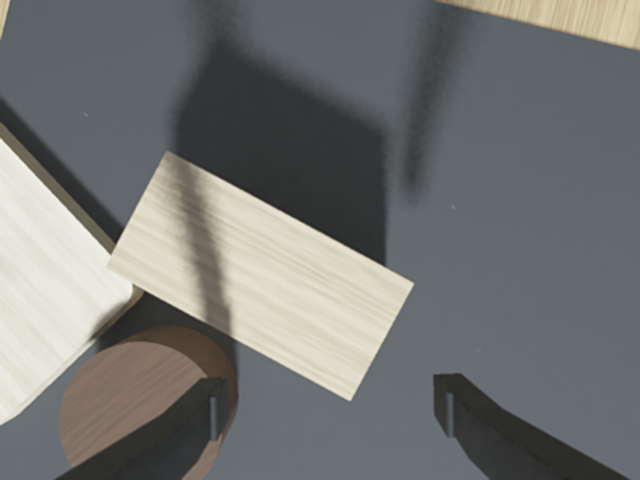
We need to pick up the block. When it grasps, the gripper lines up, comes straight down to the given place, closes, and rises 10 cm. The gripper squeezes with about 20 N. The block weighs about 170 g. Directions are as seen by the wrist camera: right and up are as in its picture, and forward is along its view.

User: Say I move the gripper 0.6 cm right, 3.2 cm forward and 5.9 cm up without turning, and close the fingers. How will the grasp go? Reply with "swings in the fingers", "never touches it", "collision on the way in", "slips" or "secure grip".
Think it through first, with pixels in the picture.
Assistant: Open fingertips: (262, 218) and (426, 214)
Their height above the table: 4.1 cm
Way in: a finger hits the block at (249, 233).
Answer: collision on the way in

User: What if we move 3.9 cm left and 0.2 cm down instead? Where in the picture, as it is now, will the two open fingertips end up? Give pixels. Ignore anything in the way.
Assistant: (107, 404) and (309, 401)

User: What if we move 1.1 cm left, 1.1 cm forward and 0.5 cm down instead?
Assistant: (204, 400) and (392, 397)

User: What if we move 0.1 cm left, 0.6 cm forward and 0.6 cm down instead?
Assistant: (230, 407) and (424, 404)

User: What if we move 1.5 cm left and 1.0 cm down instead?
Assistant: (182, 430) and (385, 427)

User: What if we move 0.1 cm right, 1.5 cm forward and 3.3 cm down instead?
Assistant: (240, 473) and (423, 471)
